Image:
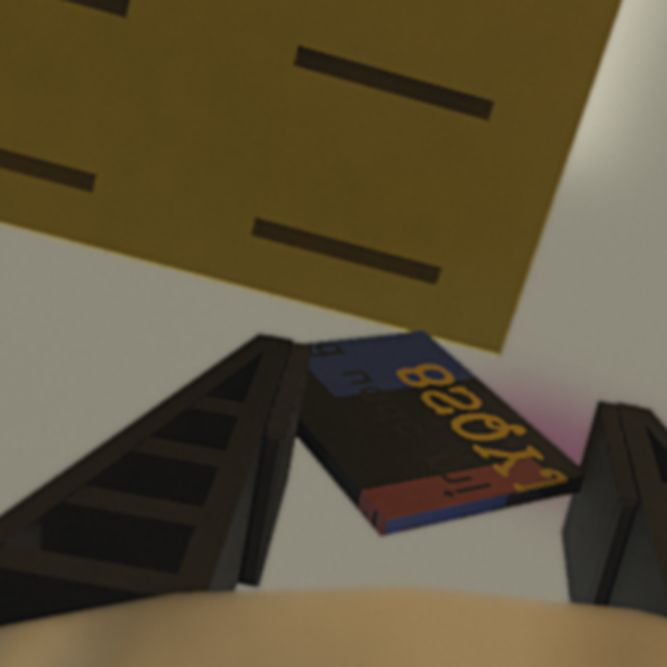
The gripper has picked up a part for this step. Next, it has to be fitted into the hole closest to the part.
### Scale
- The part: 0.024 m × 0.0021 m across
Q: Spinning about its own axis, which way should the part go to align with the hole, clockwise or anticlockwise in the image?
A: It should go clockwise.
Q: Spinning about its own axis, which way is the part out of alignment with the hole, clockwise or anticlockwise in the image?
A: It's out anticlockwise.
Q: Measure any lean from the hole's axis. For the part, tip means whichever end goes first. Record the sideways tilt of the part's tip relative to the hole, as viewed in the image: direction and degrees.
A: Left, 33.5°
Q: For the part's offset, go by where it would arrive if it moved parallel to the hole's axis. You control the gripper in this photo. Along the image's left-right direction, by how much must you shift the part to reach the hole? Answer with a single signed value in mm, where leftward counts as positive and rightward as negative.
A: +1.0 mm
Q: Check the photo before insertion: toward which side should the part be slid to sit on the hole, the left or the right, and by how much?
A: The left, 1.0 mm
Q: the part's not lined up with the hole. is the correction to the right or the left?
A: to the left
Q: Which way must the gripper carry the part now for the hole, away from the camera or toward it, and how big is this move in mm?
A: Toward the camera, 4.7 mm.
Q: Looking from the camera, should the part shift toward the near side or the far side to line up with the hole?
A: Near side
